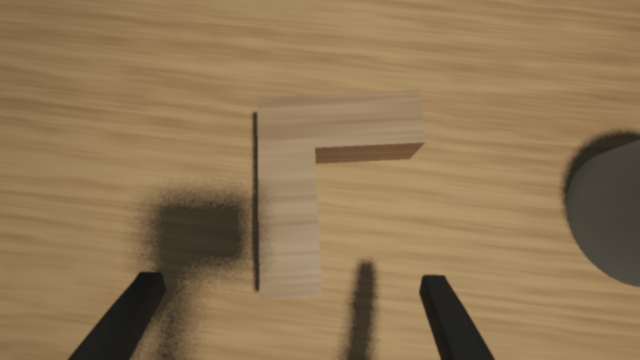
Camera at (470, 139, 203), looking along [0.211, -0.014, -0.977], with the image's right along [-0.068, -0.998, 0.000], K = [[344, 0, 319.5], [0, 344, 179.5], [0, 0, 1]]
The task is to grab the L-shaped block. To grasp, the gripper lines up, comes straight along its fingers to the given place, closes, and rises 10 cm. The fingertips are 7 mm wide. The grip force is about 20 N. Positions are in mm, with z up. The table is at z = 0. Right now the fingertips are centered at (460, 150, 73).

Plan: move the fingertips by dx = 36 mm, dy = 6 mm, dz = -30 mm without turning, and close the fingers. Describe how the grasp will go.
The fingers miss it, and close on air.

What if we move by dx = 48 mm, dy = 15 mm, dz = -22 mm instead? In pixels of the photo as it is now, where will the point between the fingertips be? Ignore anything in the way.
(258, 172)

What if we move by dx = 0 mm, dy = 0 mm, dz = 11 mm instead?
(289, 285)

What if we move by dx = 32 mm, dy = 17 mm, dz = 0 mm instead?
(242, 200)

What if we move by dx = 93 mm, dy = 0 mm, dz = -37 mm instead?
(288, 93)

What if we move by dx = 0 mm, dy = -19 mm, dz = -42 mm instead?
(338, 272)

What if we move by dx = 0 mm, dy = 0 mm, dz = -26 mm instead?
(296, 278)
